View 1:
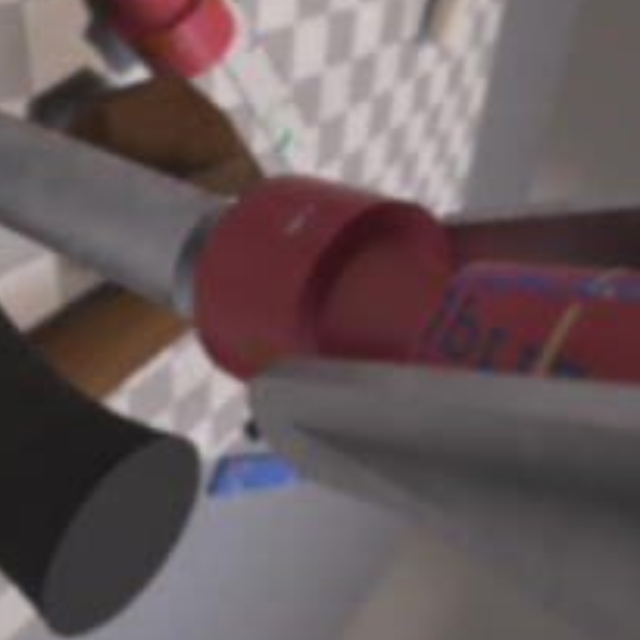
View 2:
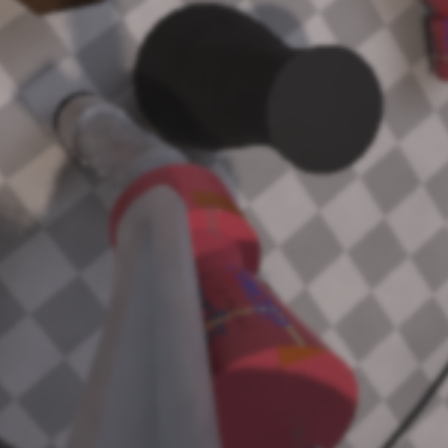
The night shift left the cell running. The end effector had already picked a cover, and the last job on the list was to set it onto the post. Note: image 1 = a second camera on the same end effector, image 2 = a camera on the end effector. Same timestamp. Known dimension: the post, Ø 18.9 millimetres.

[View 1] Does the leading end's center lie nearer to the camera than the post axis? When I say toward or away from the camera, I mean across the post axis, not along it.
Yes
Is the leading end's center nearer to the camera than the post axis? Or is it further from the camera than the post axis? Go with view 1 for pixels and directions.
Nearer
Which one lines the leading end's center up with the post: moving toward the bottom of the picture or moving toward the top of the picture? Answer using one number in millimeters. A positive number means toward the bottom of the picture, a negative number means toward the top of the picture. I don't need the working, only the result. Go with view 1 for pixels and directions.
1.6
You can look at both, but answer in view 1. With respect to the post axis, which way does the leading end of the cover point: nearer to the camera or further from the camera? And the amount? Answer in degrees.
18° further
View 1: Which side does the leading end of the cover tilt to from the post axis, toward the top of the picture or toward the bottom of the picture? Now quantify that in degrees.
1° down
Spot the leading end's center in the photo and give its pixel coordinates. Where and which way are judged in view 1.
(281, 279)
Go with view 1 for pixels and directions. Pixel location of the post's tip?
(225, 266)
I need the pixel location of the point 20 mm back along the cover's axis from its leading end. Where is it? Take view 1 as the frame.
(388, 323)
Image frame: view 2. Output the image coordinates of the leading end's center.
(170, 219)
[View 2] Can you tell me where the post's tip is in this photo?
(162, 186)
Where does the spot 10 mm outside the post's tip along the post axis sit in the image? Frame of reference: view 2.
(175, 196)
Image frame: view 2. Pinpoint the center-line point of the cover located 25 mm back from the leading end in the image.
(204, 290)
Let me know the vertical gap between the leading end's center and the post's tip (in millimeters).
12.2
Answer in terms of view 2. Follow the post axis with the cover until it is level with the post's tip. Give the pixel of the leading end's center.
(155, 204)
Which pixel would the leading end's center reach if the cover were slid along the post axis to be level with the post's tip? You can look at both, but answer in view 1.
(213, 249)
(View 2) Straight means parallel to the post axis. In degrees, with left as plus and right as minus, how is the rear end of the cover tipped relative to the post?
+2°
